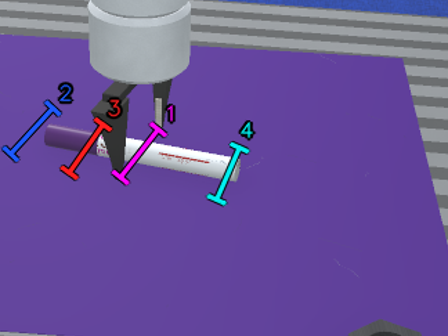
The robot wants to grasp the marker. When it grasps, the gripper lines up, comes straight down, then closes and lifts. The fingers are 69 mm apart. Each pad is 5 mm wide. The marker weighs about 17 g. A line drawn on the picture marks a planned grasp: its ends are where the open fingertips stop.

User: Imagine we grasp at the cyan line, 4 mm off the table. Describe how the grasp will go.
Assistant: It's held firmly, and lifts cleanly.
